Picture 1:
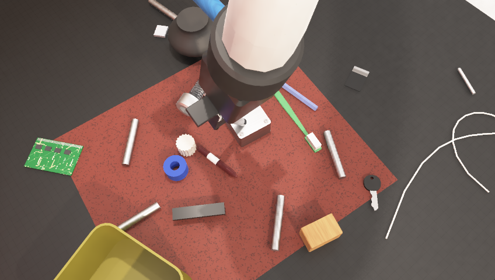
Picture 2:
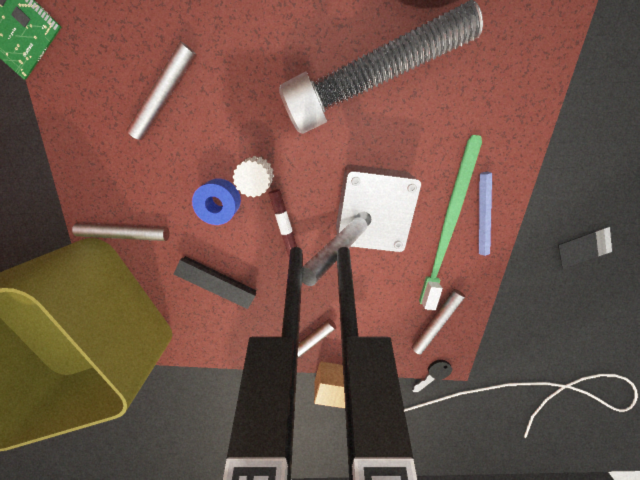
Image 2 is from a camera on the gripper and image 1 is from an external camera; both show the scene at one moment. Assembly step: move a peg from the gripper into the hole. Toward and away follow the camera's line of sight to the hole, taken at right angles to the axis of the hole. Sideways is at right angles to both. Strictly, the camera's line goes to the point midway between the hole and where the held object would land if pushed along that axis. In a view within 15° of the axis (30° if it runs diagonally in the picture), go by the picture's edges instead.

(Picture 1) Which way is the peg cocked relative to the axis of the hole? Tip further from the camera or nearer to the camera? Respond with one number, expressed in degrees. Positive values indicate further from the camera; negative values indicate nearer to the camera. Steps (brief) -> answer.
Tip at (240, 121)
10 mm back along its center line: (237, 120)
If it were straight, that would be at (240, 117)
The difference has a component of 2.2 px nearer to the camera
At about 0.69 px/mm, that's 2.2 / 0.69 = 3.2 mm
Its rear end leans asin(3.2 / 10) = 19° that way, so its tip points further from the camera
So: 19
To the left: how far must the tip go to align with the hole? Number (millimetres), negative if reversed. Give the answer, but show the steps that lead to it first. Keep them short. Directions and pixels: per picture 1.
Tip at (240, 121), hole at (242, 122)
Gap along the axis ≈ 6.9 mm
Pushed straight in, it lands at (241, 123)
Its miss has a component of 1.5 px to the left
Scale that way ≈ 0.76 px/mm
Offset = 1.5 / 0.76 = 2.0 mm
So: -2.0
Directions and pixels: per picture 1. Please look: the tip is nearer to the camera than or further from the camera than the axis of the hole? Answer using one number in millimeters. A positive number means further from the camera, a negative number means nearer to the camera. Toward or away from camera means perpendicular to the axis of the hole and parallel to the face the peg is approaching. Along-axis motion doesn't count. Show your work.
Picture 1: tip at (240, 121), hole at (242, 122)
Picture 2: tip at (359, 224), hole at (363, 219)
Let g be the gap along the axis, d the offset away from picture 1's camera, and s the offset to the right in picture 1
s ≈ -2.0 mm
In picture 1 it looks 1.0 mm out along the axis: 0.47 g + 0.88 d = 1.0
In picture 2 it looks 2.4 mm out along the axis: 0.36 g - 0.56 d + 0.75 s = 2.4
Solving: g = 6.9 mm, d = -2.5 mm
So: -2.5
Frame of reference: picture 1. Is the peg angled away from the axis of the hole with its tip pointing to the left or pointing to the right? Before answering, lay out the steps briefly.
Tip at (240, 121)
10 mm back along its center line: (237, 120)
If it were straight, that would be at (240, 117)
The difference has a component of 2.9 px to the left
At about 0.79 px/mm, that's 2.9 / 0.79 = 3.7 mm
Its rear end leans asin(3.7 / 10) = 22° that way, so its tip points to the right
So: Right
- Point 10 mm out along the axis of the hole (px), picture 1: (242, 118)
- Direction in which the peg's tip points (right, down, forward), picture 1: [0.36, 0.05, 0.93]
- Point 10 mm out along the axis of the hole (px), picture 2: (365, 225)
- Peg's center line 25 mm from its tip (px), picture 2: (343, 240)
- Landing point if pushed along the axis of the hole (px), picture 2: (358, 221)
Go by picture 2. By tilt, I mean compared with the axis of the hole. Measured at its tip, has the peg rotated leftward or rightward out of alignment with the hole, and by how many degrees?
Rightward, 29°
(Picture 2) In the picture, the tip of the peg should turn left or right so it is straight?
left
